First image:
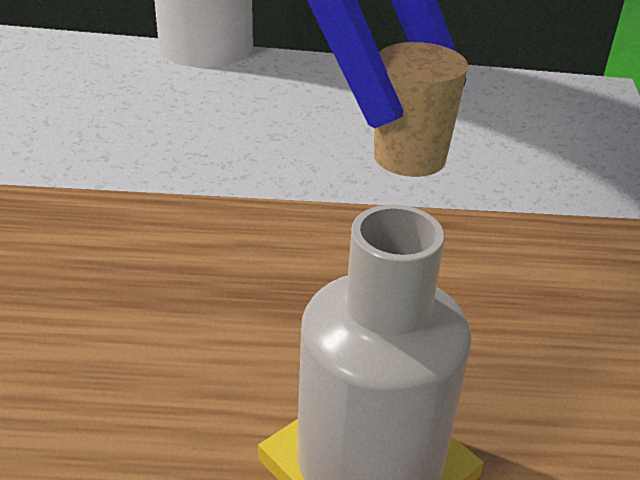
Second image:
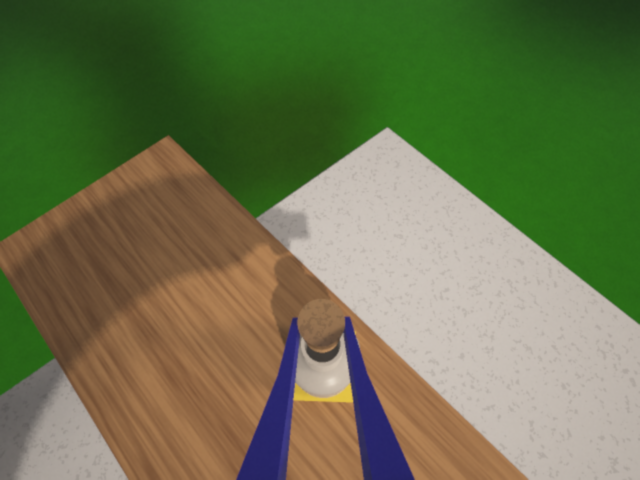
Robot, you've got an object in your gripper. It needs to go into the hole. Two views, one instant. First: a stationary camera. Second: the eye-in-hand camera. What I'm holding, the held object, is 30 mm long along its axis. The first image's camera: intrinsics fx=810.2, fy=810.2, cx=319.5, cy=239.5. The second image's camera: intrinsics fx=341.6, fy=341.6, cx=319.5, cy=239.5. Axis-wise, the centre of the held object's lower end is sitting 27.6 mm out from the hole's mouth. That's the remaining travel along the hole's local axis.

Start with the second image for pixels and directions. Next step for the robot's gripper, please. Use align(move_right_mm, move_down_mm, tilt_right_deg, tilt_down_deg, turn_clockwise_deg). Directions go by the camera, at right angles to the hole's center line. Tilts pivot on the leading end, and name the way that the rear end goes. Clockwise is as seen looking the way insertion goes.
align(0.0, 0.8, 0, 0, 0)
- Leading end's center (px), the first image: (409, 157)
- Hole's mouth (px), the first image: (398, 230)
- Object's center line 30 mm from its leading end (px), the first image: (422, 62)
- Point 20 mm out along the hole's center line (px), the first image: (404, 177)
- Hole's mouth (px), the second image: (322, 343)
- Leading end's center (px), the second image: (322, 333)
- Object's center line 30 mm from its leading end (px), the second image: (321, 322)
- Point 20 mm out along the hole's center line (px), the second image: (322, 337)
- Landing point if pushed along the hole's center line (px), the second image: (322, 342)
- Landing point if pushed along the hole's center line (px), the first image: (400, 232)
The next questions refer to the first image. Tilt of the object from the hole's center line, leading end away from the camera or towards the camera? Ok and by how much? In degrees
0°
